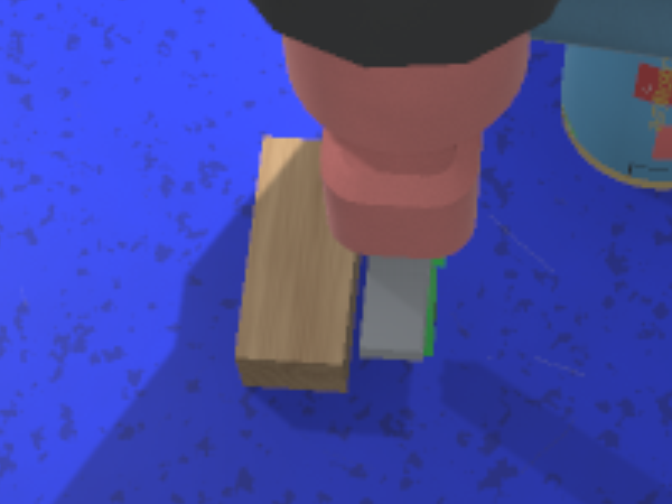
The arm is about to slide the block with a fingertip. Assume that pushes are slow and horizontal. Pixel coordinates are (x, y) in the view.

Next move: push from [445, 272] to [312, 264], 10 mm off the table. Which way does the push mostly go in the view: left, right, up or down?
left

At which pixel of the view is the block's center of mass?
[304, 263]

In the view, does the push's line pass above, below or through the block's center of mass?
Through it

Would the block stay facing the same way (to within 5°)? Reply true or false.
true
